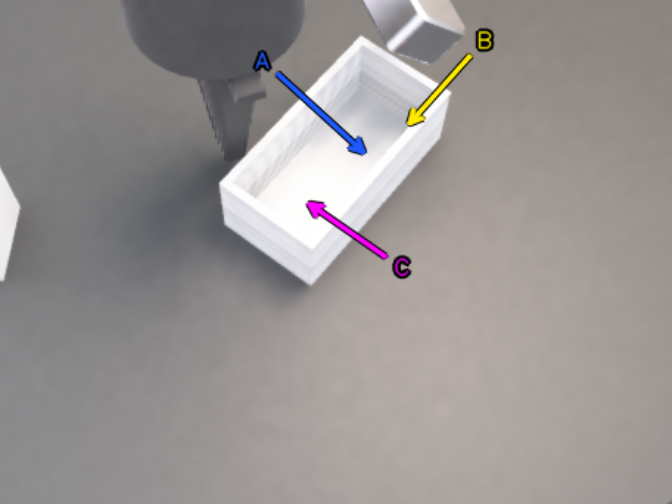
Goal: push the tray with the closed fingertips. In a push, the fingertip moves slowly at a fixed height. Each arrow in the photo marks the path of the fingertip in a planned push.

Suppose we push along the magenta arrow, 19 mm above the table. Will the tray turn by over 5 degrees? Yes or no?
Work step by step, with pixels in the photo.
The push goes from (385, 256) to (309, 204).
In the photo, it goes mostly left.
The center of mass is at (335, 163).
The push's line passes below the center of mass.
Pushing left, below the center of mass, turns it clockwise.
Answer: Yes
